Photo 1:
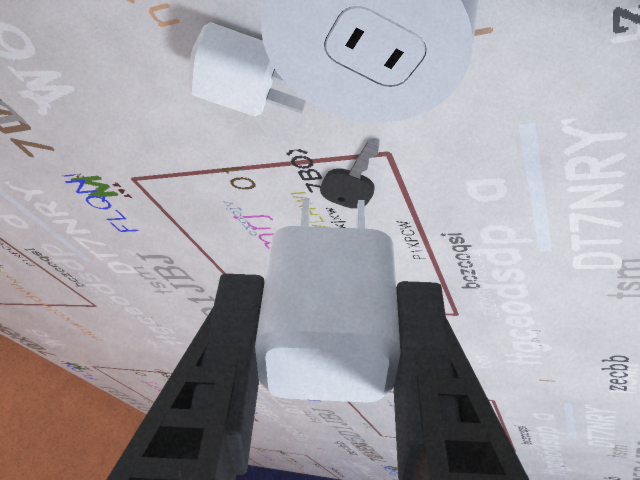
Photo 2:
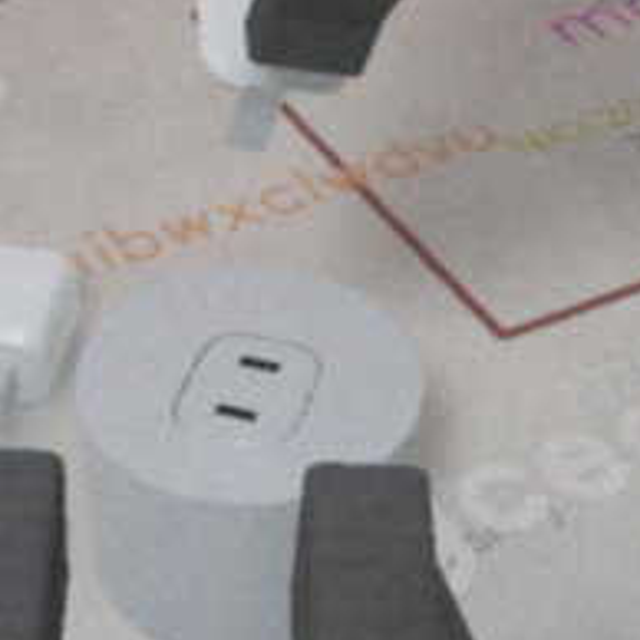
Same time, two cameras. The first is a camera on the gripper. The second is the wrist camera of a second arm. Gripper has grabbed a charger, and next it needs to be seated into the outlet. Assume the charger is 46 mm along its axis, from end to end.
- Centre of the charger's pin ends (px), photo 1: (333, 208)
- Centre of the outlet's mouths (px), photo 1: (374, 48)
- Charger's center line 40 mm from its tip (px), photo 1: (327, 349)
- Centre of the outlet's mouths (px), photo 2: (247, 388)
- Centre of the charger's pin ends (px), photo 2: (239, 117)
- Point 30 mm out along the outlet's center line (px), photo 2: (247, 252)
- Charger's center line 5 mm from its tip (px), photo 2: (247, 93)
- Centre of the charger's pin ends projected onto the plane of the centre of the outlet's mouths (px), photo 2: (240, 386)
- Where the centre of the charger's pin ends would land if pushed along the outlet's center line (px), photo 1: (372, 52)

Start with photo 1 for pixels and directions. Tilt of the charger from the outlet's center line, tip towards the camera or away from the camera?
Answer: Away

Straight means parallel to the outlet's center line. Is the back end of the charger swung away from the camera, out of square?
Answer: No

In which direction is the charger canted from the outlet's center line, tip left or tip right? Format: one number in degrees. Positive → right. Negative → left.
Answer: -8

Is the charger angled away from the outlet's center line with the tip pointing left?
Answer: Yes

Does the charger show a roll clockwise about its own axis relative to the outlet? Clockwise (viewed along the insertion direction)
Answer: No

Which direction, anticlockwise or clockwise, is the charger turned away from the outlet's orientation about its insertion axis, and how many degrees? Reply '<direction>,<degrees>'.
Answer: anticlockwise,24

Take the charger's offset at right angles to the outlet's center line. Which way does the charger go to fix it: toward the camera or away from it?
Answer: Toward the camera, 1.2 mm.

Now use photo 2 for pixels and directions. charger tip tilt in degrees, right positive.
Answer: -15

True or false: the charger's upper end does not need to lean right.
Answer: true
